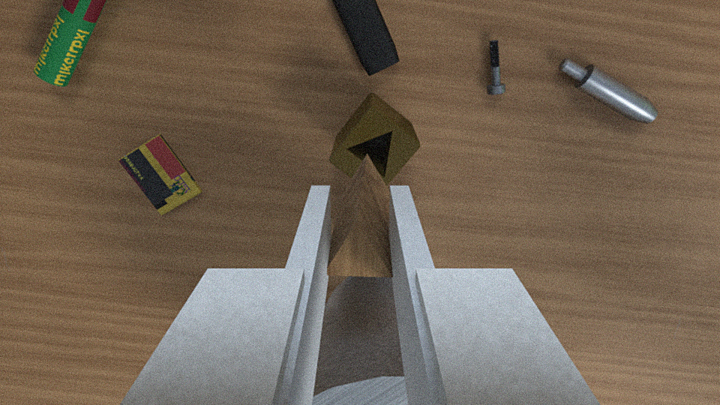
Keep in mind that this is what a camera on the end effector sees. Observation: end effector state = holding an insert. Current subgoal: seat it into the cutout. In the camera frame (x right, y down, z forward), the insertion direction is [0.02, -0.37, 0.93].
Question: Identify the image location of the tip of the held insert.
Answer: (366, 181)

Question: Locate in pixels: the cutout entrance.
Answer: (374, 152)

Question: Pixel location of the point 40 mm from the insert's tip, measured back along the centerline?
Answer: (359, 244)

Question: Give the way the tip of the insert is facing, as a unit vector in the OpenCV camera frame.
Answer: [0.06, -0.41, 0.91]

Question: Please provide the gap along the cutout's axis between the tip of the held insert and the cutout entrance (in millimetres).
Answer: 30.8 mm

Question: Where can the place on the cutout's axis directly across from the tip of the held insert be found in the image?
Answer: (375, 178)

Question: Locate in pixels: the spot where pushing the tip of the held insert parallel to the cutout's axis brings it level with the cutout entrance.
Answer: (367, 155)

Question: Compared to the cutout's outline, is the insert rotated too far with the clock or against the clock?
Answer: against

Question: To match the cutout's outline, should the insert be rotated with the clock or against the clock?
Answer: with

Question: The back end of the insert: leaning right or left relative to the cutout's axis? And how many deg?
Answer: left, 2°

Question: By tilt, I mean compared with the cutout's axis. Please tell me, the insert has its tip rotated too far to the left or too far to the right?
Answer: Too far to the right.

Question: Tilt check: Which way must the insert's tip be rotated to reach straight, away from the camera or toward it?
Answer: The tip must be rotated 3° away from the camera.

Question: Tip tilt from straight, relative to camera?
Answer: 3° toward the camera.

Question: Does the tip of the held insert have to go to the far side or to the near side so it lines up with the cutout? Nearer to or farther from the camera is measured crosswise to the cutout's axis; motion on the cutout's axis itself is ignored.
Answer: near side

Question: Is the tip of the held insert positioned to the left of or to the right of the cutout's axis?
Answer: left

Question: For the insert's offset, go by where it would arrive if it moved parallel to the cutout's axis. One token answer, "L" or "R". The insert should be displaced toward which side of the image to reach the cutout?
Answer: R
